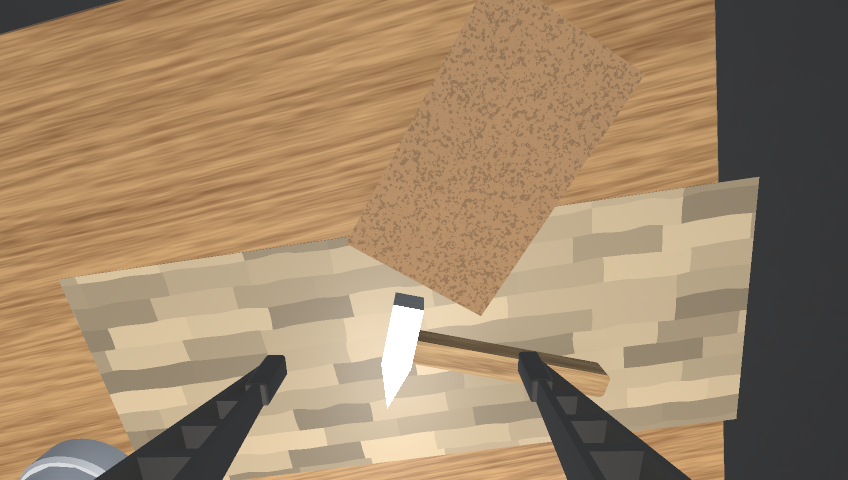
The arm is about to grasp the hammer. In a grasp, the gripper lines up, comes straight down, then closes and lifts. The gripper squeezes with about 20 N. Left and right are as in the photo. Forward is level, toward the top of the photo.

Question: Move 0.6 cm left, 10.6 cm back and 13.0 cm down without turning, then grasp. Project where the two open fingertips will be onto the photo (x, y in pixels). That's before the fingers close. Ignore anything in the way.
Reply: (353, 382) and (458, 381)

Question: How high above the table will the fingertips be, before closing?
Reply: 0.4 cm

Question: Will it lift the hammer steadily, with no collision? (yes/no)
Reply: yes
